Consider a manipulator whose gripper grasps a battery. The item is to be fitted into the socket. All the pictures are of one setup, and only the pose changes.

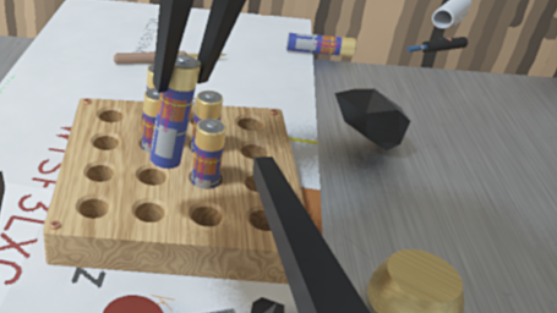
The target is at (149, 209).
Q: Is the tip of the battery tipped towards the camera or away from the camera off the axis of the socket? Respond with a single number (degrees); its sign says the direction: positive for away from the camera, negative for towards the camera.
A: -3
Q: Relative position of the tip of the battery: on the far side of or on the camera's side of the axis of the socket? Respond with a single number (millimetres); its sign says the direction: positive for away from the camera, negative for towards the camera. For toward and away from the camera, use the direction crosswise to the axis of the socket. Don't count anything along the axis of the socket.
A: -1
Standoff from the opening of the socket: 32 mm

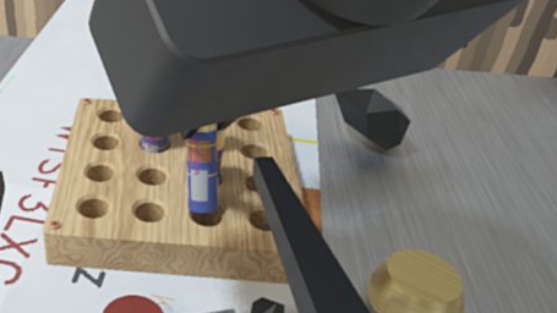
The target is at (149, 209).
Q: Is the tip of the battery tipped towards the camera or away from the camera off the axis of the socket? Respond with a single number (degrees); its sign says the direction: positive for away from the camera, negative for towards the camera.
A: -21
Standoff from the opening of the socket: 2 mm

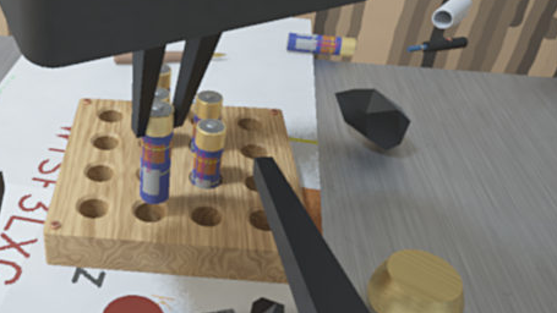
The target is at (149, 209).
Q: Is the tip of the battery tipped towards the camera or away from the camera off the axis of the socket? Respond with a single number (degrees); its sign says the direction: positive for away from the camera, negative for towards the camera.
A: 1
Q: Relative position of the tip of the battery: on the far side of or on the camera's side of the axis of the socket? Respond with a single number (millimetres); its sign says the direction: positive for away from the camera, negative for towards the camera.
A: 2
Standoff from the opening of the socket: 8 mm

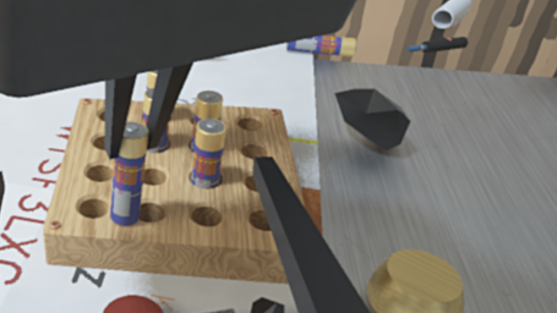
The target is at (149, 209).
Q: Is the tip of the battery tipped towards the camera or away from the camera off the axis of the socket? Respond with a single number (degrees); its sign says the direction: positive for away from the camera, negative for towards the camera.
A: -1
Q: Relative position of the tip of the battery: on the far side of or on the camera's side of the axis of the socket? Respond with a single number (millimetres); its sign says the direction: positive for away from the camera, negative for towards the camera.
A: -6
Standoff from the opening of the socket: 1 mm

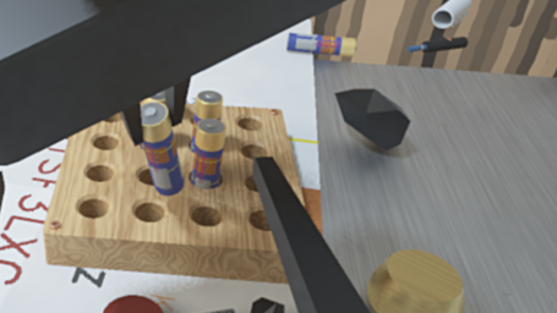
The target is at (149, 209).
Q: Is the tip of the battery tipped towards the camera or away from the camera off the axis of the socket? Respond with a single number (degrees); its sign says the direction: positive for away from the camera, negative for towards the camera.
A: 14
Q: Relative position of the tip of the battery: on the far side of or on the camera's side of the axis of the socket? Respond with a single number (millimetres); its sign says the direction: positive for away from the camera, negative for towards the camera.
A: 3
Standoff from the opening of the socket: 15 mm

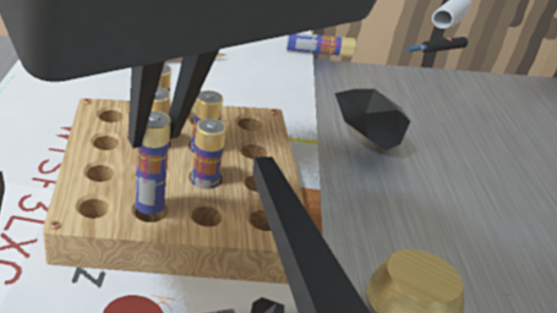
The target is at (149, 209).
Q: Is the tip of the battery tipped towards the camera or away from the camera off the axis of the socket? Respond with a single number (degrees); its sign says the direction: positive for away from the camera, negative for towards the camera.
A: 0
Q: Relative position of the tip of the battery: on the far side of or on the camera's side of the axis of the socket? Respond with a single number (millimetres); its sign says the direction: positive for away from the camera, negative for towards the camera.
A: 0
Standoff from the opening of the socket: 3 mm

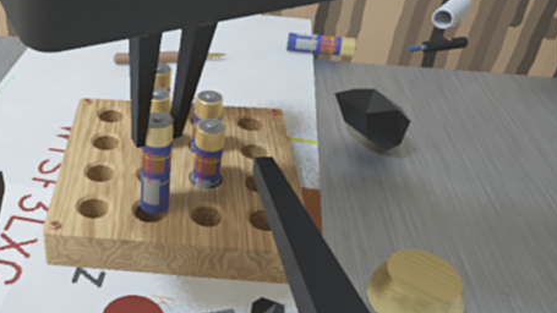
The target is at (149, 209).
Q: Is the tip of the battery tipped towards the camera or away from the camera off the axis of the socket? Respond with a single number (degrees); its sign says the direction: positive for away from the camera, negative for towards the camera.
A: -1
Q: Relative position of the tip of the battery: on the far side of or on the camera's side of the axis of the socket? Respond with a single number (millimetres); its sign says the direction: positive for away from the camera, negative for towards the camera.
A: 4
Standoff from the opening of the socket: 0 mm

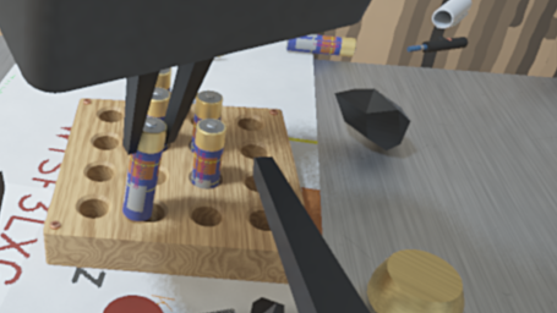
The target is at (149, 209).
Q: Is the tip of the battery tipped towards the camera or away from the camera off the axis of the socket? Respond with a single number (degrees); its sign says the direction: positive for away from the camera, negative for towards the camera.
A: -2
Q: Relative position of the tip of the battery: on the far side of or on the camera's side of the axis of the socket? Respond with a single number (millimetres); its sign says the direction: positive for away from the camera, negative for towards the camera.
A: -3
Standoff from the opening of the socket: 1 mm
